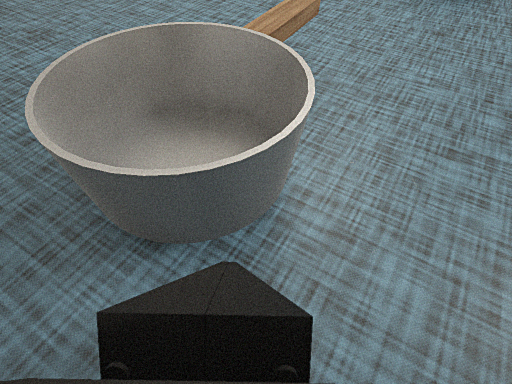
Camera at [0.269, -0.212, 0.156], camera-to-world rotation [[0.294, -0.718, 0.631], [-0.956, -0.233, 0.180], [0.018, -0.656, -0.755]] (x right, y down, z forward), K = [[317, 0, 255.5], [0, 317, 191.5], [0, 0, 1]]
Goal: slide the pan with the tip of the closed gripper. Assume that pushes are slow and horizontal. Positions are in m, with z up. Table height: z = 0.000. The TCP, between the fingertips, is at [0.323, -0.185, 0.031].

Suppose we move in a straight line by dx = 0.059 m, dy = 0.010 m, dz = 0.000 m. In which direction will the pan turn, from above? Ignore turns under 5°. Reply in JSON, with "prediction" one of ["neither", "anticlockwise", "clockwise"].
{"prediction": "anticlockwise"}

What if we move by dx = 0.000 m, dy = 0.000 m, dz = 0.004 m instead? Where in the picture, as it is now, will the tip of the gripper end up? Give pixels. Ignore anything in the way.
[228, 275]

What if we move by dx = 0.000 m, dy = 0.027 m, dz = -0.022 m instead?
[179, 283]

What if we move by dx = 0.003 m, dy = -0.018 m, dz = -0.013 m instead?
[270, 298]

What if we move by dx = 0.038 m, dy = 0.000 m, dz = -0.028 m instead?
[254, 241]

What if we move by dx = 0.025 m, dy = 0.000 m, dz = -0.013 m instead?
[247, 246]

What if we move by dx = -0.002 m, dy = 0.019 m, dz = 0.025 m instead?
[174, 239]
